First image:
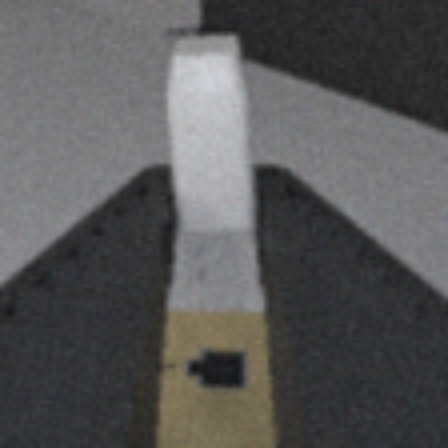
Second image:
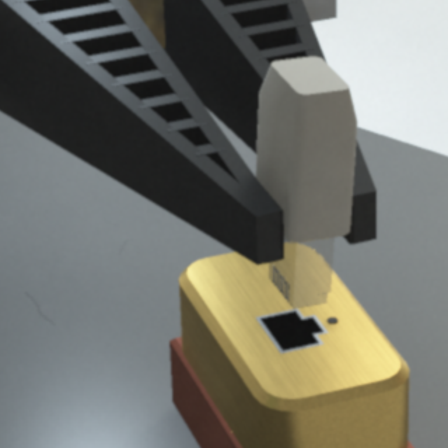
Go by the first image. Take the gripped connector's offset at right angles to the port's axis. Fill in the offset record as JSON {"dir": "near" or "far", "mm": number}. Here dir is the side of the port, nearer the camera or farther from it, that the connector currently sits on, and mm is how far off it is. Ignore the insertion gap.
{"dir": "far", "mm": 4.7}

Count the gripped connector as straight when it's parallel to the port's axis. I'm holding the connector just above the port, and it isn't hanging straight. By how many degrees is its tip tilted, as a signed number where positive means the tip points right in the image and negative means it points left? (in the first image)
4°

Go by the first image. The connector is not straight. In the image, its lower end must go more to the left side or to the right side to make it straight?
left

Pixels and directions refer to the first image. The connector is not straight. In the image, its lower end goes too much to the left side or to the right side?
right
